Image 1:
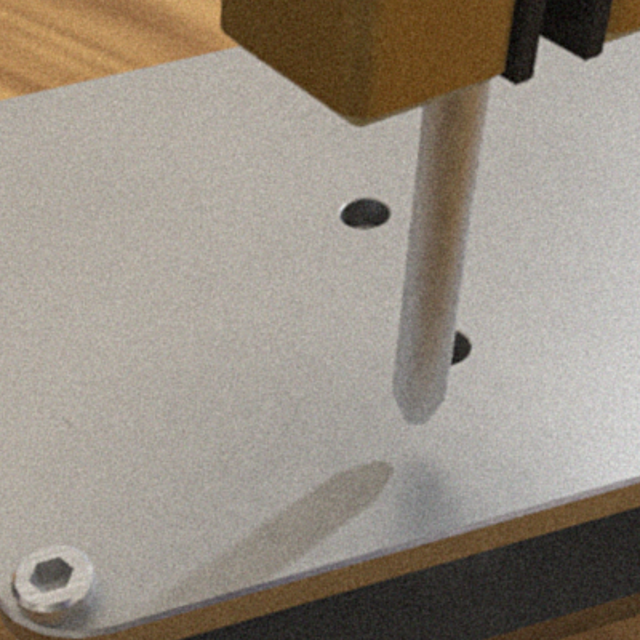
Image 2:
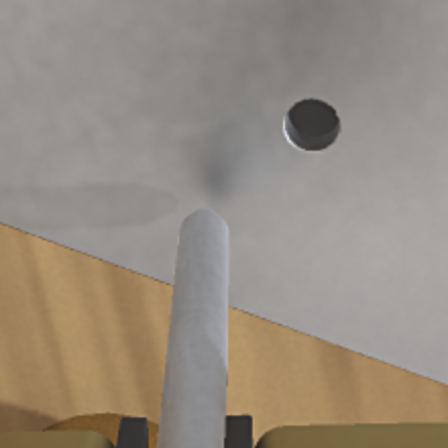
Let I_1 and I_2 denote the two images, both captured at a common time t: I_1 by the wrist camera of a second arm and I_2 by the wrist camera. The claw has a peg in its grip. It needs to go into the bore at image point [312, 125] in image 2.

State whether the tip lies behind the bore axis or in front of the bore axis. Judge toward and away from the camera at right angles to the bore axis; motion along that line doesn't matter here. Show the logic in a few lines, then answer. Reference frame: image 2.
Image 2: tip at (204, 219), bore at (312, 125)
Image 1: tip at (416, 415), bore at (442, 345)
Let g be the gap along the axis, d the offset away from image 2's camera, and s the offset to the right in image 2
s ≈ -7.9 mm
In image 2 it looks 10.3 mm out along the axis: 0.38 g + 0.92 d + 0.09 s = 10.3
In image 1 it looks -6.1 mm out along the axis: 0.73 g - 0.61 d + 0.31 s = -6.1
Solving: g = 3.7 mm, d = 10.4 mm
Answer: Behind
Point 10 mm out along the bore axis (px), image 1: (442, 265)
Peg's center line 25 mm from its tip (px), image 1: (446, 171)
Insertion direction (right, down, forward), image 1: [0.09, 0.73, 0.67]
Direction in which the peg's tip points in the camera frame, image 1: [-0.02, 0.78, 0.62]
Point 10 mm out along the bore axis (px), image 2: (305, 169)
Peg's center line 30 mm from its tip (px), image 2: (193, 427)
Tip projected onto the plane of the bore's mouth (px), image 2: (210, 201)
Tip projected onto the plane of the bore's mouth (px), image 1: (416, 444)
